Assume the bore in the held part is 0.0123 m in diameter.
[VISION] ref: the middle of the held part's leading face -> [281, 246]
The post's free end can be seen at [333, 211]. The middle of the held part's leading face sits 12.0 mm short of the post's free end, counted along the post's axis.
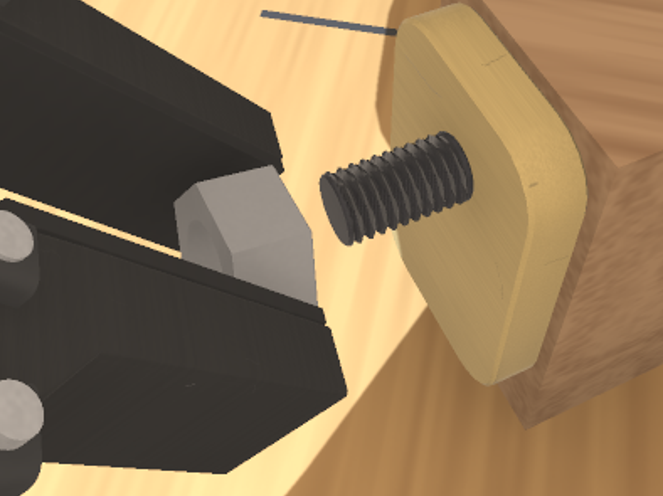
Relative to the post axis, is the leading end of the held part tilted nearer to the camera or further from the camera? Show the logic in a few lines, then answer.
If it were straight, the held part would be seen about 81° from end-on
It's seen about 69° from end-on
Its tail end leans 81 - 69 = 12° nearer to the camera, so its leading end points further from the camera
Answer: further

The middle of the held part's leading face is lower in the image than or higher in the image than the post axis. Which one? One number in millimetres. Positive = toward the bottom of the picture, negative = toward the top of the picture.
2.0

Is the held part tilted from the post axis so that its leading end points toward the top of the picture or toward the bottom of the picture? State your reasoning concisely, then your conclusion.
Leading end at [281, 246]
10 mm back along its center line: [207, 267]
If it were straight, that would be at [206, 275]
The difference has a component of 6.7 px toward the top of the picture
At about 8.14 px/mm, that's 6.7 / 8.14 = 0.8 mm
Its tail end leans asin(0.8 / 10) = 5° that way, so its leading end points toward the bottom of the picture
Answer: down

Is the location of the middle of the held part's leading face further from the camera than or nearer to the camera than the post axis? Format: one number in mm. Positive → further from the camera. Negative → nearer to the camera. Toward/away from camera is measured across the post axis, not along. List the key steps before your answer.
Leading end at [281, 246], post at [333, 211]
Gap along the axis ≈ 12.0 mm
Pushed straight on, it lands at [367, 214]
Its miss has a component of 30.5 px nearer to the camera
Scale that way ≈ 1.71 px/mm
Offset = 30.5 / 1.71 = 17.8 mm
Answer: -17.8
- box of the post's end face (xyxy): [318, 174, 349, 247]
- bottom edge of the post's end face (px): [347, 247]
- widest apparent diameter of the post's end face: 77 px
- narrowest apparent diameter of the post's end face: 17 px
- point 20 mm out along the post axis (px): [205, 259]
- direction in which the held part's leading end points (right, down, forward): [0.85, -0.21, 0.48]
